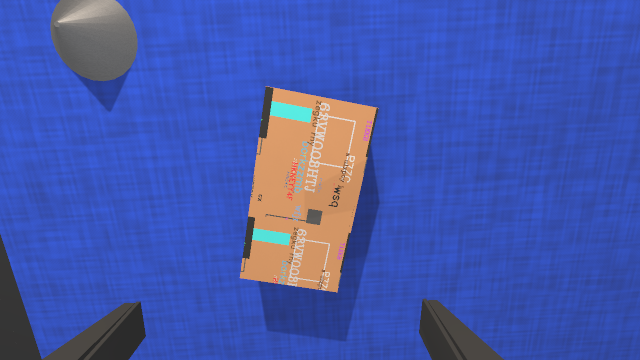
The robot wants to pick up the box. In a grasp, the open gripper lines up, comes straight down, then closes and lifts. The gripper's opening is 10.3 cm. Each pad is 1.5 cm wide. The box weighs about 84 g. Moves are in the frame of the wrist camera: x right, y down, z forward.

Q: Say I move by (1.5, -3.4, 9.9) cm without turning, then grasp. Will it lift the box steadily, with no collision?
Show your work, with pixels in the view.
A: Open fingertips: (249, 203) and (393, 203)
Their height above the table: 1.6 cm
Way in: clear.
The fingers overlap it by 2.6 cm from their tips.
Width at the pads: 6.7 cm
Once gripped, the pads press on it about 5° from head-on.
Weight: about 84 g
Center of mass: (305, 189), 1.2 cm horizontally from the middle of where it's gripped
The pads can hold that.
Answer: Yes

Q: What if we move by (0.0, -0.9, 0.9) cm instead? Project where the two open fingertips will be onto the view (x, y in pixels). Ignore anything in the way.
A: (157, 285) and (413, 283)

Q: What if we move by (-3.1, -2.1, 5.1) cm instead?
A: (143, 234) and (332, 234)
